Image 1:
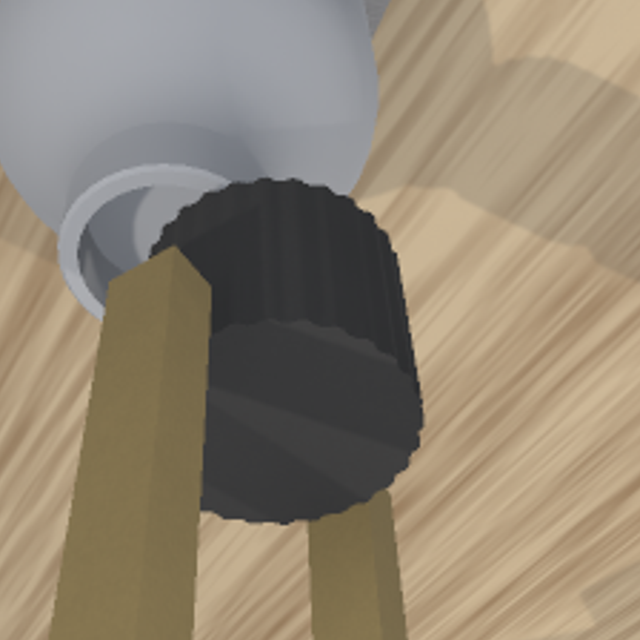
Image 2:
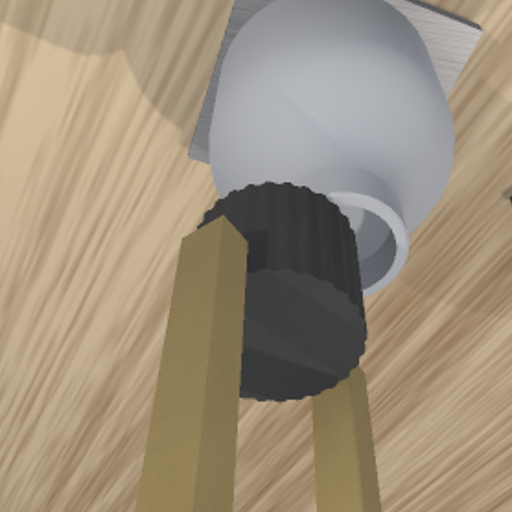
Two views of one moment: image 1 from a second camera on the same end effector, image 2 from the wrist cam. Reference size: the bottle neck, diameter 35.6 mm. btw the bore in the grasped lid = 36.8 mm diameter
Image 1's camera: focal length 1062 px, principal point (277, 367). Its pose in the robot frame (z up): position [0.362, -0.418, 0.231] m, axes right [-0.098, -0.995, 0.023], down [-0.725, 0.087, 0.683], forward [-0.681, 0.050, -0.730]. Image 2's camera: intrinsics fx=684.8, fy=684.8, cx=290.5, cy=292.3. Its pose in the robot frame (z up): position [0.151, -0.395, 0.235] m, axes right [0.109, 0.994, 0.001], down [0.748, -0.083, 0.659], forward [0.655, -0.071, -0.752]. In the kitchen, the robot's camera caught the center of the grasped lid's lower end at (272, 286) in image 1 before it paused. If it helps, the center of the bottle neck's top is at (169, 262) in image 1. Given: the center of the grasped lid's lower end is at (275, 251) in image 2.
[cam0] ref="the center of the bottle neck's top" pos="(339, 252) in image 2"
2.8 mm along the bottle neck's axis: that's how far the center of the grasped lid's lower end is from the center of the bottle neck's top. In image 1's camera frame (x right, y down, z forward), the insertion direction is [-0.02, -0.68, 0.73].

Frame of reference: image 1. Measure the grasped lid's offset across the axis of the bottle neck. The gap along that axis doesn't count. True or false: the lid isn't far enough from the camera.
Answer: False

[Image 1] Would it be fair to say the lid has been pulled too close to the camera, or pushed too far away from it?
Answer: pushed
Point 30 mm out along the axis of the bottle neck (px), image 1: (158, 394)
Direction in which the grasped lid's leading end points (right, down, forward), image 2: [0.00, -0.66, 0.75]
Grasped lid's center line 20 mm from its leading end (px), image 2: (274, 304)
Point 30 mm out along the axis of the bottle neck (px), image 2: (347, 334)

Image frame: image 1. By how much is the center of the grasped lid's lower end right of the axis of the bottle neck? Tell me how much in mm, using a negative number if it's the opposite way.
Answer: 16.5

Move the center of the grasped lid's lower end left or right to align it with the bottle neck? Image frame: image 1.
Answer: Left
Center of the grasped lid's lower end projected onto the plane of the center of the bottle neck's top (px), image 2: (275, 244)
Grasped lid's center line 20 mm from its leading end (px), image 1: (275, 372)
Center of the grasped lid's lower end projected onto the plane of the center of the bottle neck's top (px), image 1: (272, 275)
